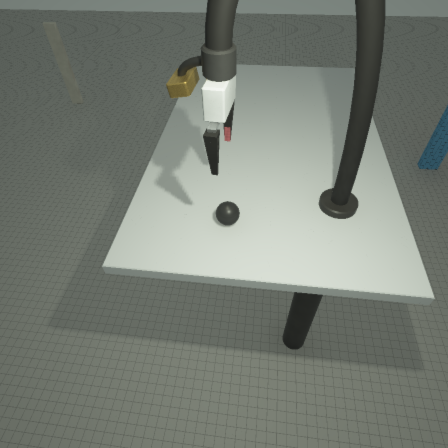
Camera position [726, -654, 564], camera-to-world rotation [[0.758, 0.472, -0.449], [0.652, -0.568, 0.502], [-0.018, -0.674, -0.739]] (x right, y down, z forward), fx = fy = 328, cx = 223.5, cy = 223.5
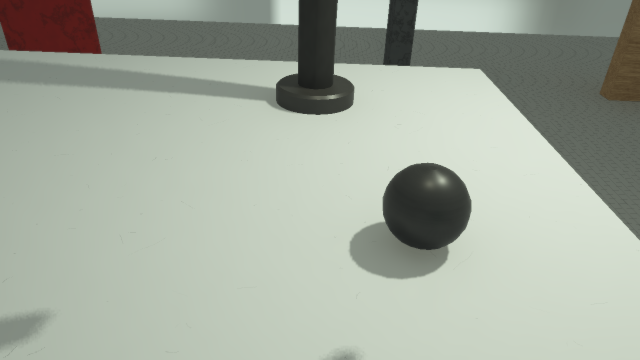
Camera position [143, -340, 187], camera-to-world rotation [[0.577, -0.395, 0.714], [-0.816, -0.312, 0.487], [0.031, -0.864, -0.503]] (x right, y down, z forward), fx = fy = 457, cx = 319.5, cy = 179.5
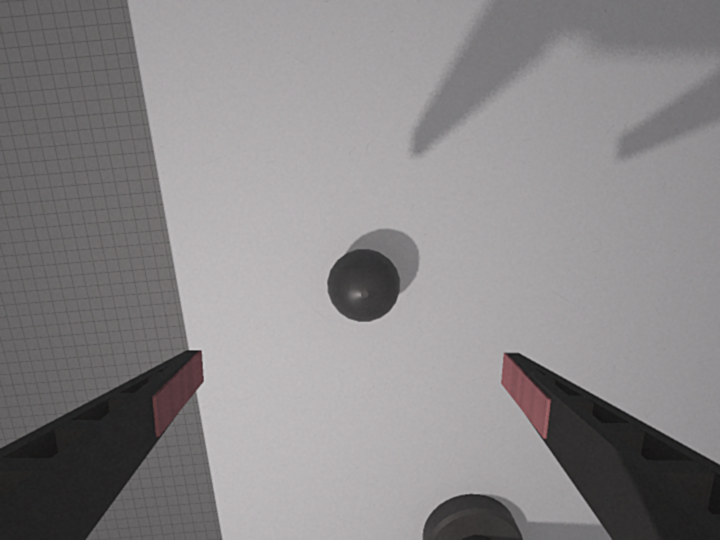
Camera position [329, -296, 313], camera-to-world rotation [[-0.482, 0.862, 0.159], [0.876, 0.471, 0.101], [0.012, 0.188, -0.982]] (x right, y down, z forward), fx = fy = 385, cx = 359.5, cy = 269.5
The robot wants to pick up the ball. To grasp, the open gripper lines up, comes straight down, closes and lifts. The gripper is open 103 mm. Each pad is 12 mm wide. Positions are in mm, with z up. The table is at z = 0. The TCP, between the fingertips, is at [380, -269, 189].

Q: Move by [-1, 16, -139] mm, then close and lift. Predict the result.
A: It slips out of the fingers as they lift.

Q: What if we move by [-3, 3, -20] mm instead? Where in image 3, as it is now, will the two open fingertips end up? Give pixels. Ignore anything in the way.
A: [232, 341] and [493, 343]

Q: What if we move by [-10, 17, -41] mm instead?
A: [283, 325] and [511, 327]

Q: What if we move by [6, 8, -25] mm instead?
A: [238, 361] and [487, 362]

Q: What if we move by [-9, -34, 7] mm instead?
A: [106, 304] and [436, 307]
